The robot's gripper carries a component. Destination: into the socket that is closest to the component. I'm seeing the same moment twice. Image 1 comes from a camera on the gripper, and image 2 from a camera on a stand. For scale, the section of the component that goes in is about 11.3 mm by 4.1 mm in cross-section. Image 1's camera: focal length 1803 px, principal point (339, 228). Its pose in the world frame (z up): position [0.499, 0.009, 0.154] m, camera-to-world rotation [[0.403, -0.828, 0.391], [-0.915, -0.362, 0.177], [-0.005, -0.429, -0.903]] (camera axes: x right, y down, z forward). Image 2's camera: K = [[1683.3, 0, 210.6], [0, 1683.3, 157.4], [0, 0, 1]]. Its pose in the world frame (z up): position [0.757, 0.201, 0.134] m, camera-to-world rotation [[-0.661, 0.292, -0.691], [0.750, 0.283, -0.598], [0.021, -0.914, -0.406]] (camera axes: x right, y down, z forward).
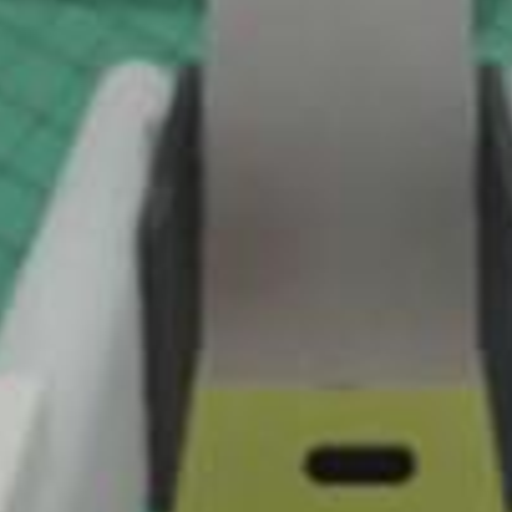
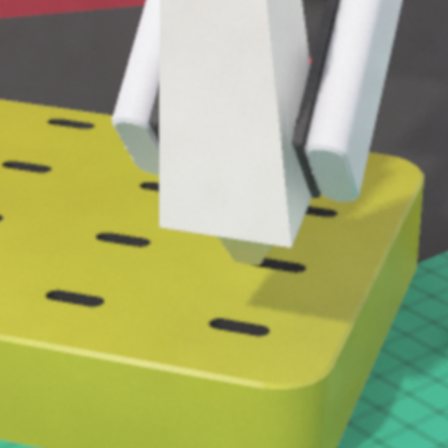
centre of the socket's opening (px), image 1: (360, 464)
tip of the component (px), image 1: (339, 380)
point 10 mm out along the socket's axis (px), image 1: (360, 431)
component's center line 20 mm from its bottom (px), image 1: (339, 242)
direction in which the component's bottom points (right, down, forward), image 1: [0.00, 0.65, 0.76]
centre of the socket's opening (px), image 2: (239, 327)
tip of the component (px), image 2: (247, 260)
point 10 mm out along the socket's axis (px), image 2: (240, 278)
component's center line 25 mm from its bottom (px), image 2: (239, 148)
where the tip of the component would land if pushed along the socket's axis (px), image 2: (244, 337)
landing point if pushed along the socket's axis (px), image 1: (340, 435)
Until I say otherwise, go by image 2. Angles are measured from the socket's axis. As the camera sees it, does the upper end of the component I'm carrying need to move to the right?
Yes
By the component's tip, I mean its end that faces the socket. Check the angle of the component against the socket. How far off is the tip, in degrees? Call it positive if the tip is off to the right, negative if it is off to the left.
+4°
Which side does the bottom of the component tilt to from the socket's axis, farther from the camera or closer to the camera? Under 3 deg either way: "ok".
farther
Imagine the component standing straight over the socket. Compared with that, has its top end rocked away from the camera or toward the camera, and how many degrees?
Toward the camera, 14 degrees.
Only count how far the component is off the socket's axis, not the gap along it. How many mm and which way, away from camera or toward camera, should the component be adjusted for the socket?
3.5 mm away from the camera.
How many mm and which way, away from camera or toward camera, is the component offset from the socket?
3.5 mm toward the camera.
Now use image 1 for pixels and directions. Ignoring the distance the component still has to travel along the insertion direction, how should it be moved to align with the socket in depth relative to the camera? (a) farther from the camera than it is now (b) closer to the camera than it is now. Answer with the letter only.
b
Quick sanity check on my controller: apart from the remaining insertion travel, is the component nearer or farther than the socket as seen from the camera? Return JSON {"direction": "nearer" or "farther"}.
{"direction": "farther"}
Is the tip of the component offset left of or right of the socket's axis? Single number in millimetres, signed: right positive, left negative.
-2.0
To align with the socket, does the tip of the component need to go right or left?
right
